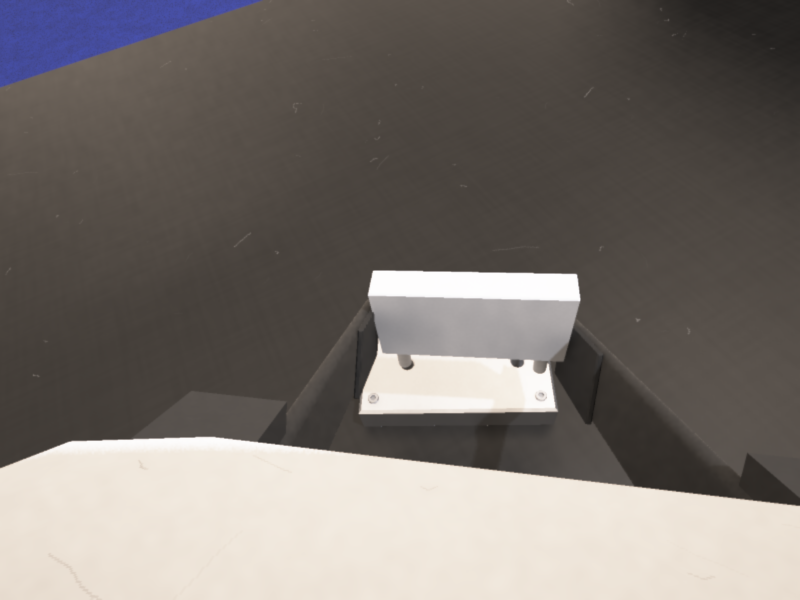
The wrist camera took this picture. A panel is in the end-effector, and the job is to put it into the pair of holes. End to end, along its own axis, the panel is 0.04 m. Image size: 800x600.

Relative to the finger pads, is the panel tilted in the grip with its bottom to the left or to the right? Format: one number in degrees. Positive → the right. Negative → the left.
7
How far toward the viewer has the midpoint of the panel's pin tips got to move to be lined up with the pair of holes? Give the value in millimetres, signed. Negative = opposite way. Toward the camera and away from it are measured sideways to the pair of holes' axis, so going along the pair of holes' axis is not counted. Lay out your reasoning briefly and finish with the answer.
Bottom at (470, 365), pair of holes at (461, 362)
Gap along the axis ≈ 29.2 mm
Pushed straight in, it lands at (470, 404)
Its miss has a component of 42.2 px toward the viewer
Scale that way ≈ 2.38 px/mm
Offset = 42.2 / 2.38 = 17.7 mm
=> -17.7
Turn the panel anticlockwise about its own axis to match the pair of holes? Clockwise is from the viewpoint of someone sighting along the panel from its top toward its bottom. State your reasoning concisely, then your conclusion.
Across its bottom, its midline runs from (399, 362) to (545, 369)
Matched to the pair of holes, that would run from (398, 367) to (545, 364)
So it's rolled about 5° clockwise
=> yes
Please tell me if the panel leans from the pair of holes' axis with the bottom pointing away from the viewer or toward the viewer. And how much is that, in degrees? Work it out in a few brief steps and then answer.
Bottom at (470, 365)
30 mm back along its center line: (471, 308)
If it were straight, that would be at (470, 312)
The difference has a component of 3.6 px away from the viewer
At about 2.97 px/mm, that's 3.6 / 2.97 = 1.2 mm
Its top leans asin(1.2 / 30) = 2° that way, so its bottom points toward the viewer
=> toward, 2°
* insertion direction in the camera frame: [0.11, 0.60, 0.80]
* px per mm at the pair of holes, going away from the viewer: 2.2
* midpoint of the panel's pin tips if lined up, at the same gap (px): (460, 320)
